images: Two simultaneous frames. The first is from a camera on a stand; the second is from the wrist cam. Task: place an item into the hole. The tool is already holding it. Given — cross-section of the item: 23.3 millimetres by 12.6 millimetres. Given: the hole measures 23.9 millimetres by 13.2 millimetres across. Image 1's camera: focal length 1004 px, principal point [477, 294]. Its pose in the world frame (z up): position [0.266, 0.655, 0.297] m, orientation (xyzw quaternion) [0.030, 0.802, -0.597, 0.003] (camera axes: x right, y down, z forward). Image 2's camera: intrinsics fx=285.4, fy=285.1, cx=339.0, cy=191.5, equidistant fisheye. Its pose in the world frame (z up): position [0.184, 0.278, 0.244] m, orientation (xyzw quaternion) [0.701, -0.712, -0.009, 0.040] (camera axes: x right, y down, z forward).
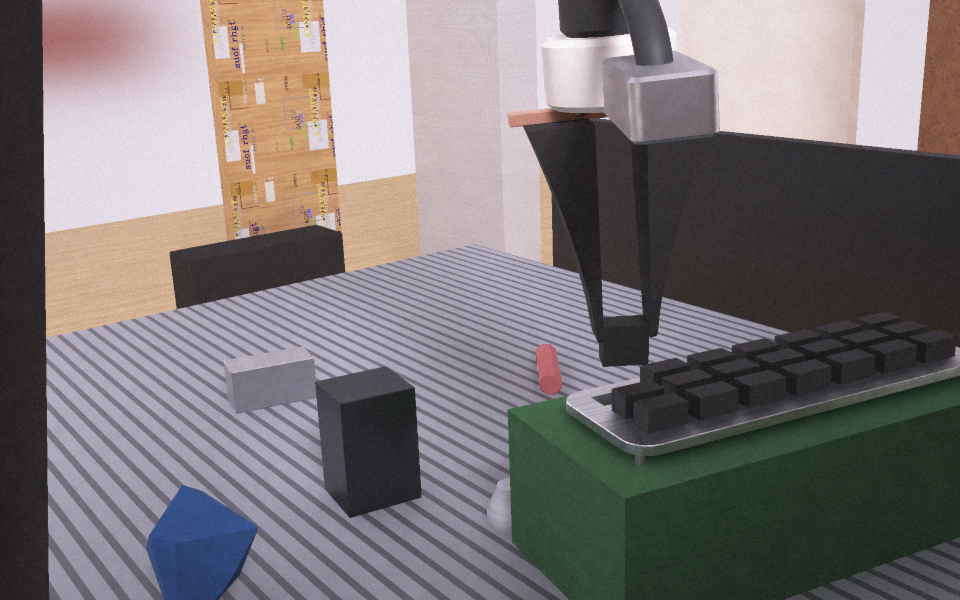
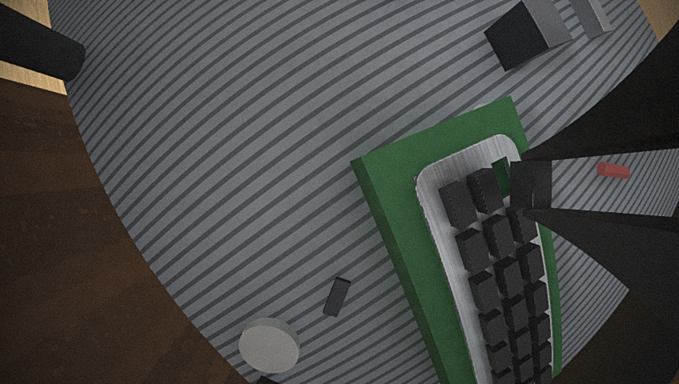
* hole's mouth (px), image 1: [616, 397]
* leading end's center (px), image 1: [623, 360]
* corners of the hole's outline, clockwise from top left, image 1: [590, 397], [629, 388], [643, 396], [604, 405]
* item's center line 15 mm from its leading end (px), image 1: [623, 333]
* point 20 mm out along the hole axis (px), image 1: [616, 361]
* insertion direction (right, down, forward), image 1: [0.04, 0.96, 0.29]
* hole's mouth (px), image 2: [504, 177]
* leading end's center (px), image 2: [518, 182]
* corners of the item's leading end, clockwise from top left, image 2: [509, 161], [527, 161], [527, 203], [509, 204]
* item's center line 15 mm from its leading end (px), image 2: [534, 184]
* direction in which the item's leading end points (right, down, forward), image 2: [0.03, -0.07, 1.00]
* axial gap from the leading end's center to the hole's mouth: 22.2 mm
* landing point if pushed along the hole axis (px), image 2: [497, 181]
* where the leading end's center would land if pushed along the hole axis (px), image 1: [623, 400]
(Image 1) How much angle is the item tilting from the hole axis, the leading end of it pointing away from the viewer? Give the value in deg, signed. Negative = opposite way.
+4
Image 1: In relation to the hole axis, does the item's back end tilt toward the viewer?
yes
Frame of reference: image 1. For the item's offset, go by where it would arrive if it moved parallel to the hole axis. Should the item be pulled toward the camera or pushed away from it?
pushed
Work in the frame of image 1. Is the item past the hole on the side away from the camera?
No
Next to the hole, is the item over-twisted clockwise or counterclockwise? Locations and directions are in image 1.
clockwise
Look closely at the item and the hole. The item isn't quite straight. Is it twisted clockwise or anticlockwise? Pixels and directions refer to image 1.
clockwise
